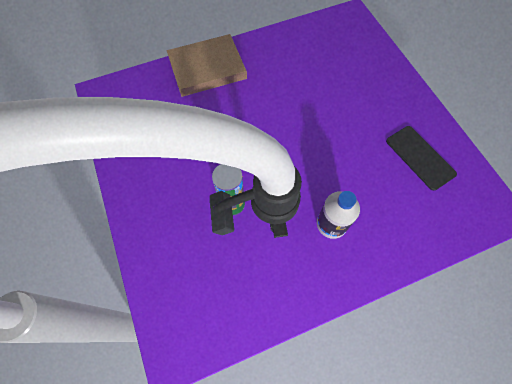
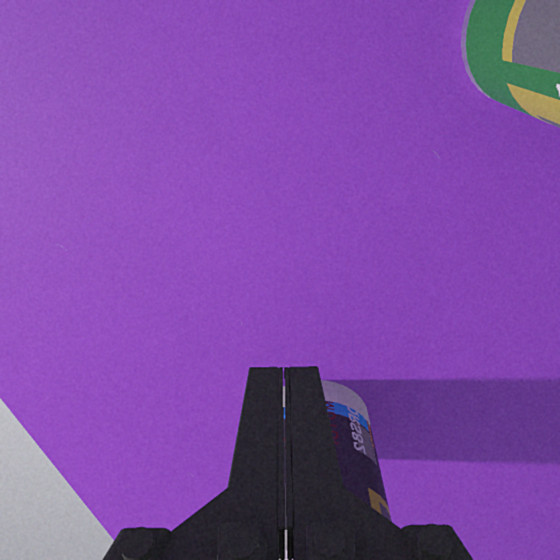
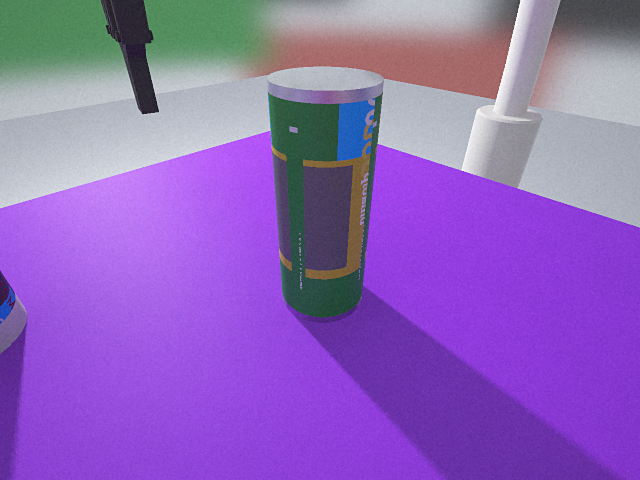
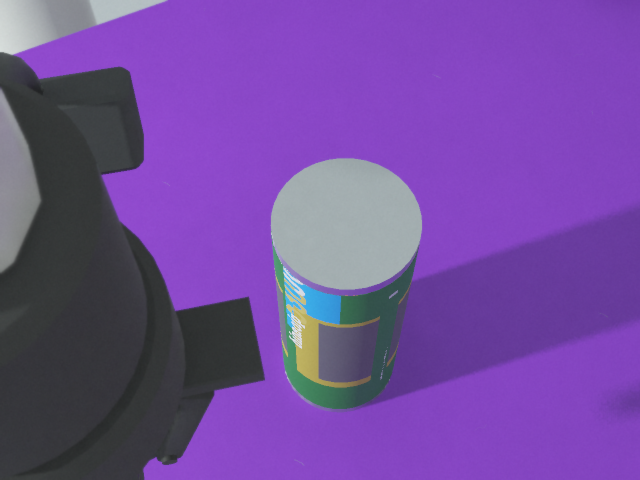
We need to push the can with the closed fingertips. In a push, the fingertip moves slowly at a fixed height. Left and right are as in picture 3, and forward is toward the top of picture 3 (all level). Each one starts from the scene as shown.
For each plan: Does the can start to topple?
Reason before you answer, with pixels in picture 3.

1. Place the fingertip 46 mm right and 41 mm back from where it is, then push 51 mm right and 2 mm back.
Center of mass: (323, 205)
Path: (207, 133) to (308, 134)
The push is 107 mm up, and the edge of the base is 26 mm past the center of mass.
Tipping takes table friction over about 0.2, and most tables have more.
Answer: Yes

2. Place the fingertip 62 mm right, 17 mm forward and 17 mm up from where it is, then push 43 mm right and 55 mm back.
Center of mass: (323, 205)
Path: (253, 74) to (326, 98)
The push is 124 mm up, and the edge of the base is 26 mm past the center of mass.
Tipping takes table friction over about 0.2, and most tables have more.
Answer: Yes
